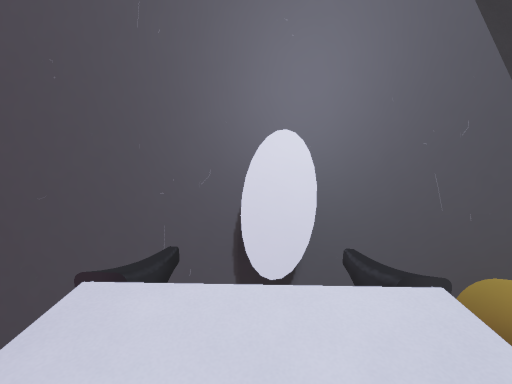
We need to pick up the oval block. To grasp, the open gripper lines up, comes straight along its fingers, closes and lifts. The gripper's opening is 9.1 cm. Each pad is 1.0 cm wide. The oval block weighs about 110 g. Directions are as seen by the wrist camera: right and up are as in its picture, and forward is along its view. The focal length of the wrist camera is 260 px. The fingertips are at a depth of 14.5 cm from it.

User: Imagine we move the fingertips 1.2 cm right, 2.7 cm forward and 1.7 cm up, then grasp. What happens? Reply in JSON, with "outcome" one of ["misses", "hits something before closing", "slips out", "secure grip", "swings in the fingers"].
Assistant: {"outcome": "secure grip"}

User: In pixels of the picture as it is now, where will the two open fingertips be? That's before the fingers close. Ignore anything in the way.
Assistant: (209, 219) and (347, 221)

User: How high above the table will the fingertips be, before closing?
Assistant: 2.7 cm

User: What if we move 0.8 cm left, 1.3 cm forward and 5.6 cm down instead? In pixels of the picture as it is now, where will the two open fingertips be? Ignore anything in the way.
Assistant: (172, 340) and (322, 343)
